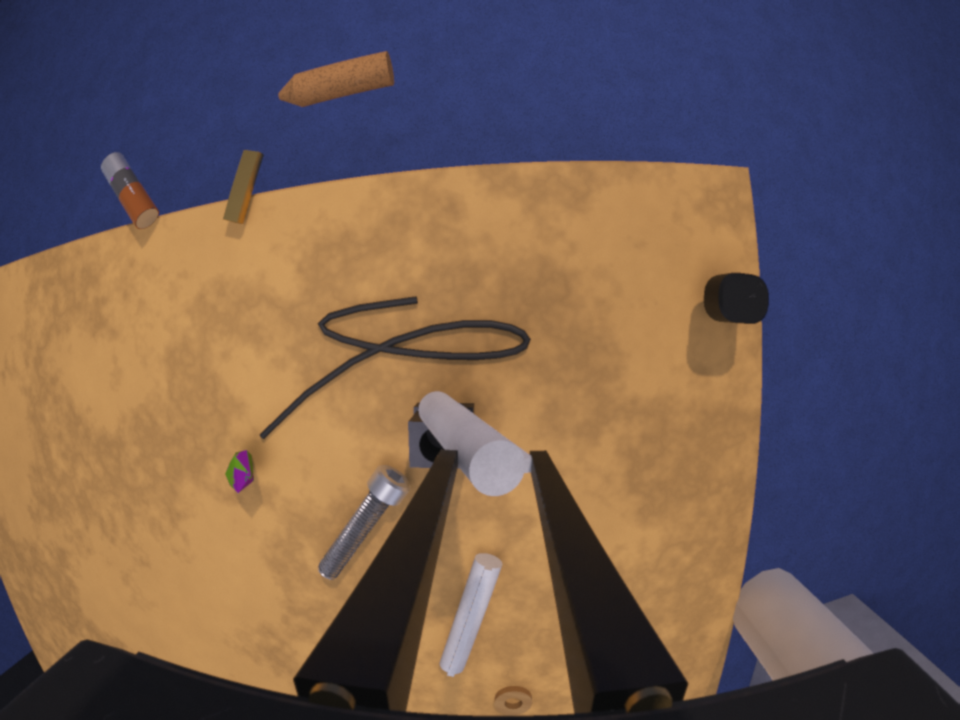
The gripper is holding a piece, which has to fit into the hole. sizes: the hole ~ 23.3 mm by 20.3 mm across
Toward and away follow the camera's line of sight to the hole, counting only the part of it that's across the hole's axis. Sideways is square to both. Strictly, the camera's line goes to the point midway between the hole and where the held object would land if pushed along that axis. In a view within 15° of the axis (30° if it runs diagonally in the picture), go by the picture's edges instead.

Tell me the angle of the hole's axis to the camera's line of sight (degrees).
17 degrees
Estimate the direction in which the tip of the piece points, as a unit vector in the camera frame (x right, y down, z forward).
[-0.28, -0.09, 0.96]
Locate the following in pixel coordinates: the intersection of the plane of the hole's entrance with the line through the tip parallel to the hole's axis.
(437, 407)
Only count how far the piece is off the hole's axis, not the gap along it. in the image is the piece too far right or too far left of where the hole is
too far left
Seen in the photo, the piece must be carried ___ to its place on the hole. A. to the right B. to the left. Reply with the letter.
A
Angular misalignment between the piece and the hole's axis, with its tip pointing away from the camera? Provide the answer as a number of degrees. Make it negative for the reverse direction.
8
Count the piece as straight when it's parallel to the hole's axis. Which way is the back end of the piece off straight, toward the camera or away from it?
Toward the camera, by 8°.
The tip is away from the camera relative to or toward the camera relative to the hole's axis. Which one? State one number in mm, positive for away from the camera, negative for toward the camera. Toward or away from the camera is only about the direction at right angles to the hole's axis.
-19
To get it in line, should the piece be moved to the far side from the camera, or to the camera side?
To the far side from the camera, 19 mm.
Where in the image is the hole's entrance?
(437, 445)
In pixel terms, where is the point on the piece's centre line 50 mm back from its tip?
(460, 432)
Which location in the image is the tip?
(436, 409)
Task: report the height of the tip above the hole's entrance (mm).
5 mm
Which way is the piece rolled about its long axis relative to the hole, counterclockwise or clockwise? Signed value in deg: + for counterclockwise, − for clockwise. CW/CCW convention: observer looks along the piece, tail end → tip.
0
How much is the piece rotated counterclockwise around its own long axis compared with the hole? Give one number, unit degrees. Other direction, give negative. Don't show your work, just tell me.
0
